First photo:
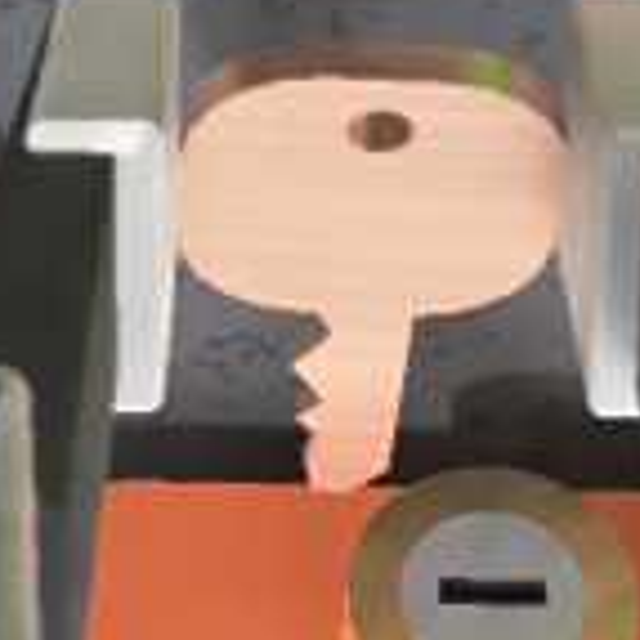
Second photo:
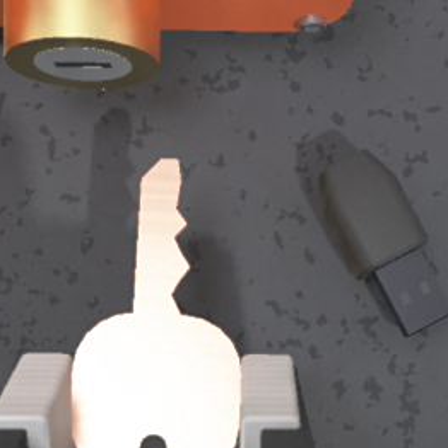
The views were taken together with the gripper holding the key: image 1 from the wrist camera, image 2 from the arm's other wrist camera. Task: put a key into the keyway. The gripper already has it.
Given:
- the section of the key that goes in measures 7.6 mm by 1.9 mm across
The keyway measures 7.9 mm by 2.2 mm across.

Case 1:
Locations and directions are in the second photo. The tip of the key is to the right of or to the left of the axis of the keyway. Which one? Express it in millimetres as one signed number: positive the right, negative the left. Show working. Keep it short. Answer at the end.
Tip at [170, 161], keyway at [83, 64]
Gap along the axis ≈ 13.5 mm
Pushed straight in, it lands at [170, 67]
Its miss has a component of 87.8 px to the right
Scale that way ≈ 7.15 px/mm
Offset = 87.8 / 7.15 = 12.3 mm
Answer: +12.3
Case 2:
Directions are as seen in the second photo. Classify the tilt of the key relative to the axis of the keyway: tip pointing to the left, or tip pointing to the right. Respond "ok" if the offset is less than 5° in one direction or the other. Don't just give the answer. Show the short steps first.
Tip at [170, 161]
30 mm back along its center line: [158, 370]
If it were straight, that would be at [169, 371]
The difference has a component of 11.7 px to the left
At about 7.14 px/mm, that's 11.7 / 7.14 = 1.6 mm
Its rear end leans asin(1.6 / 30) = 3° that way, so its tip points to the right
Answer: ok
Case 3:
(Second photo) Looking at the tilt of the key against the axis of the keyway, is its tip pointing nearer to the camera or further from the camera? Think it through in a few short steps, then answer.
If it were straight, the key would be seen about 76° from end-on
It's seen about 73° from end-on
Its rear end leans 76 - 73 = 3° nearer to the camera, so its tip points further from the camera
Answer: Further
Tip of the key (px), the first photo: [328, 478]
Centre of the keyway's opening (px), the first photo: [492, 592]
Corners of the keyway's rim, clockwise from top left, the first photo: [438, 577], [546, 580], [547, 607], [438, 604]
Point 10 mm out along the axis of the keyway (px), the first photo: [502, 514]
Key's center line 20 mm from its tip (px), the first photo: [351, 314]
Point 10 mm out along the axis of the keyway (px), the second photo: [82, 135]
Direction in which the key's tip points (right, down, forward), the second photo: [0.05, -1.00, 0.06]
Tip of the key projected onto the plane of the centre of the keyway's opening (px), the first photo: [324, 585]
